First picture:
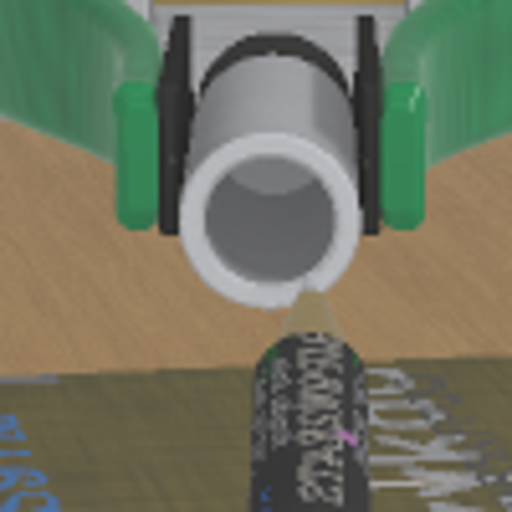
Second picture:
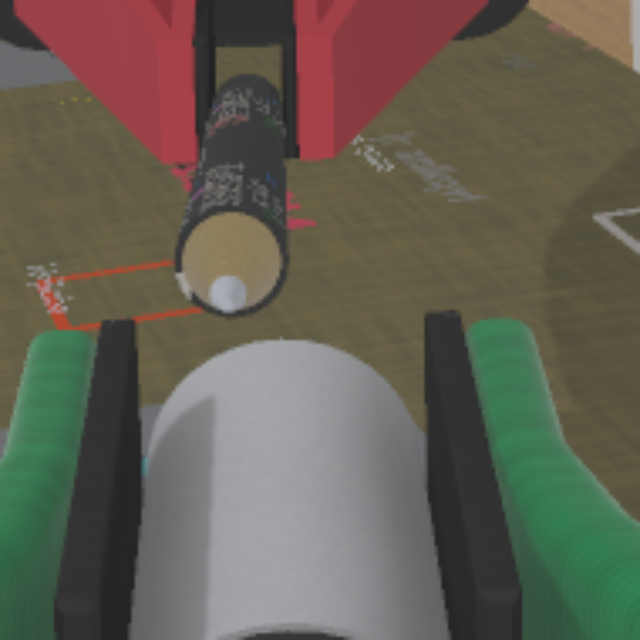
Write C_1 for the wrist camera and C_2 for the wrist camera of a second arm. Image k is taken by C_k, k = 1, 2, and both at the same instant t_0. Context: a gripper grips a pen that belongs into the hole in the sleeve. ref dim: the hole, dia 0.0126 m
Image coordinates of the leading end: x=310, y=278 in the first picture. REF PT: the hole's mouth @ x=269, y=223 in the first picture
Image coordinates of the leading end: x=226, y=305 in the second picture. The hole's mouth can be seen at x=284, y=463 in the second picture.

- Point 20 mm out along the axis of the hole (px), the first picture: x=267, y=280
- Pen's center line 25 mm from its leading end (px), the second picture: x=232, y=250
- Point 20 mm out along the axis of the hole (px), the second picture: x=281, y=345
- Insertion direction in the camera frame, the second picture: [0.01, 0.32, -0.95]
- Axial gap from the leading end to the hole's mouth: 24 mm
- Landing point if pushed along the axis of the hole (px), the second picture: x=222, y=444
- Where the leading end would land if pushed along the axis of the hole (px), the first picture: x=310, y=208
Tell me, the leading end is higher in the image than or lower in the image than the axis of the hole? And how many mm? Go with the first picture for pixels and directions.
1 mm higher
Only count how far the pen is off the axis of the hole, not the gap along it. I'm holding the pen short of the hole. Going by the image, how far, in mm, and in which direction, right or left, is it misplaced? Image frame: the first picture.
4 mm, right
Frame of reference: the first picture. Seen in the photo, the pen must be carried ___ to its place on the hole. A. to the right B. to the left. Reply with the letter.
B
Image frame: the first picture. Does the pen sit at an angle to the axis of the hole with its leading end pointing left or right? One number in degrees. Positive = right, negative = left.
0.1
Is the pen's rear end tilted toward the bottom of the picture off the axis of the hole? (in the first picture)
Yes
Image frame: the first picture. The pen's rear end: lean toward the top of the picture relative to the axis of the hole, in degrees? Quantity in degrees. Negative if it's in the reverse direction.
-10.5
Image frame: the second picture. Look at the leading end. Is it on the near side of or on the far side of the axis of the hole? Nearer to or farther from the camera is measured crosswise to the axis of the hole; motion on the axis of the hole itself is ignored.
Near side
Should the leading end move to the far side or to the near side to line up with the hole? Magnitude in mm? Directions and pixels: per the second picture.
1 mm to the far side
